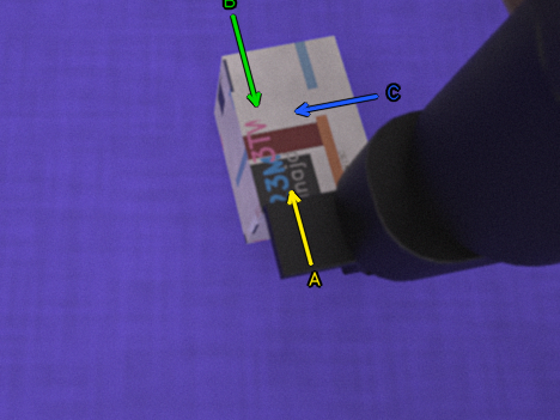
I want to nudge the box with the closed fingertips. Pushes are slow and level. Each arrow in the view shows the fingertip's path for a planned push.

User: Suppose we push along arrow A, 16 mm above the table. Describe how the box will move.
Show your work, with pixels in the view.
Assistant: The push goes from [310, 263] to [291, 192].
In the view, it goes mostly up.
The center of mass is at [287, 146]. Projected to the push's height, it's at [284, 152].
The push's line passes through the center of mass.
Pushing up, through the center of mass, slides it with almost no turn.
Answer: It slides along with almost no turn.
